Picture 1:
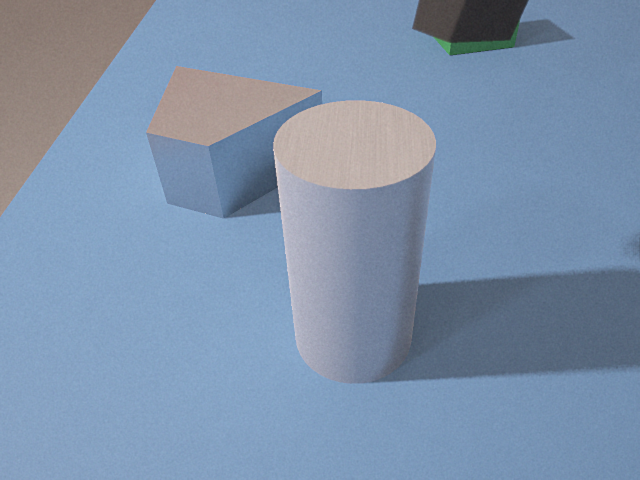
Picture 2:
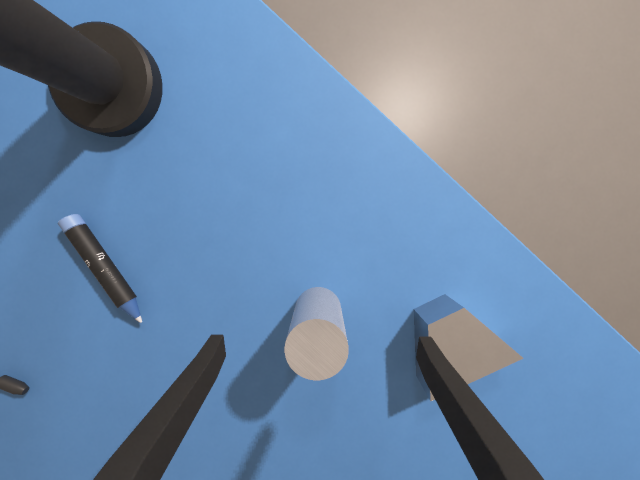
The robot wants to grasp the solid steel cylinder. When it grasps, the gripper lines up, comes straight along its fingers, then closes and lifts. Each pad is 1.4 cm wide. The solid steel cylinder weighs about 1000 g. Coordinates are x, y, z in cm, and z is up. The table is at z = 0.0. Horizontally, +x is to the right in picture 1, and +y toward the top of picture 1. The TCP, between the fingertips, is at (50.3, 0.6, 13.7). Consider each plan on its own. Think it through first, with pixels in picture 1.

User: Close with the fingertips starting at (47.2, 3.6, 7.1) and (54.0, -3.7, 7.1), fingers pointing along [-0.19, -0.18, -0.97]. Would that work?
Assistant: Open fingertips: (182, 160) and (436, 343)
Their height above the table: 7.1 cm
Way in: clear.
The fingers overlap it by 1.8 cm from their tips.
They only catch its edge, so the first finger pushes it aside.
Answer: No

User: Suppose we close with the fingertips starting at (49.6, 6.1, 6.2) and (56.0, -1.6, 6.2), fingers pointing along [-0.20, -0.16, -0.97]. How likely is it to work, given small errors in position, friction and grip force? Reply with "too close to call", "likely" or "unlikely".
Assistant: Open fingertips: (269, 138) and (497, 295)
Their height above the table: 6.2 cm
Way in: clear.
The fingers overlap it by 2.7 cm from their tips.
Width at the pads: 4.3 cm
Once gripped, the pads press on it head-on.
Weight: about 1000 g
Center of mass: (353, 252)
The pads can hold that.
Answer: likely
